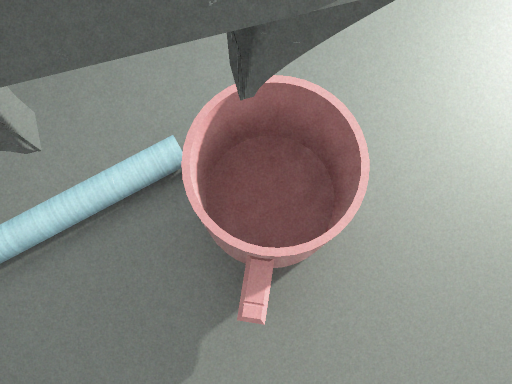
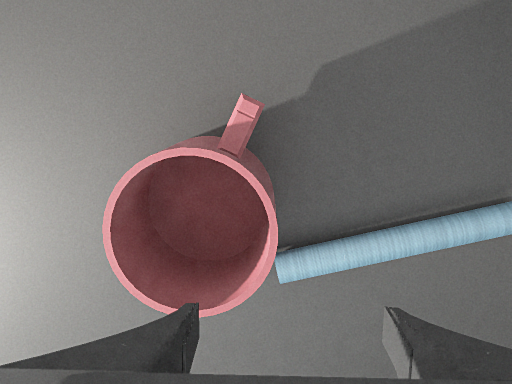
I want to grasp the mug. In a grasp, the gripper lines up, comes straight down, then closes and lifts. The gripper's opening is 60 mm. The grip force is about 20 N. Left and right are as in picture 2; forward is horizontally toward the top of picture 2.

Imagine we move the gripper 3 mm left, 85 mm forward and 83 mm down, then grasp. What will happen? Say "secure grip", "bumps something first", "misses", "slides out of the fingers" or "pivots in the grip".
misses

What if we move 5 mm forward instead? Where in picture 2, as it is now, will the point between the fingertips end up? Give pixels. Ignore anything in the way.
(291, 309)

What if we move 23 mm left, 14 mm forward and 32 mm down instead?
(227, 251)

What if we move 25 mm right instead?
(367, 322)

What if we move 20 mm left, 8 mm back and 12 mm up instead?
(226, 364)
